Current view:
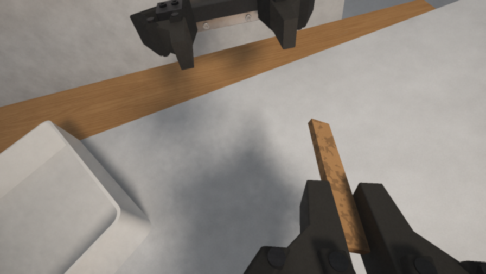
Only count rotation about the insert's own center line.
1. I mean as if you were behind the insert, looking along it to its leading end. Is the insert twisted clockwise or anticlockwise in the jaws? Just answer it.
clockwise

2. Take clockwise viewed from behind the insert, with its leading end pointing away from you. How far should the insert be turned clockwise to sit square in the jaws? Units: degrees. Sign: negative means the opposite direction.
-21
